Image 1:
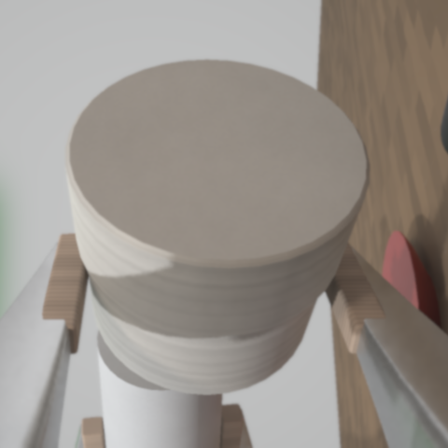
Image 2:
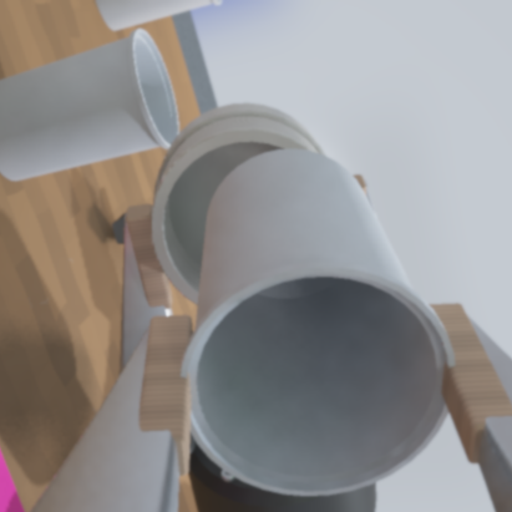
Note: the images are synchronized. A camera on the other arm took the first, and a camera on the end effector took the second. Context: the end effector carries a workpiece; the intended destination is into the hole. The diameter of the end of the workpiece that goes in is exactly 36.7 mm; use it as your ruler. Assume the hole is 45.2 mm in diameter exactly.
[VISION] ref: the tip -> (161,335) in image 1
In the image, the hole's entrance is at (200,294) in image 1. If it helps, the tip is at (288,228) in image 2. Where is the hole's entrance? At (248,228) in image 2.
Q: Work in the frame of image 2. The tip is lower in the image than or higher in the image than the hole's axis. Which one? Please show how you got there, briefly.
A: Tip at (288,228), hole at (248,228)
Gap along the axis ≈ 30.6 mm
Pushed straight in, it lands at (279,198)
Its miss has a component of 29.8 px up in the image
Scale that way ≈ 3.75 px/mm
Offset = 29.8 / 3.75 = 7.9 mm
=> higher
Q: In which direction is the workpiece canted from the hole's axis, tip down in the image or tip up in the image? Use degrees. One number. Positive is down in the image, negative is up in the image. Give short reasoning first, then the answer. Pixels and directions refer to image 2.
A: Tip at (288,228)
50 mm back along its center line: (309,346)
If it were straight, that would be at (310,305)
The difference has a component of 43.1 px down in the image
At about 5.59 px/mm, that's 43.1 / 5.59 = 7.7 mm
Its rear end leans asin(7.7 / 50) = 9° that way, so its tip points up in the image
=> -9
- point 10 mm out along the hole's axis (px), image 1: (197,317)
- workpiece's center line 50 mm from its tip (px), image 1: (162,430)
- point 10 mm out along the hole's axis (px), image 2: (249,238)
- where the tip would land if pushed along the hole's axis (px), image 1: (162,272)
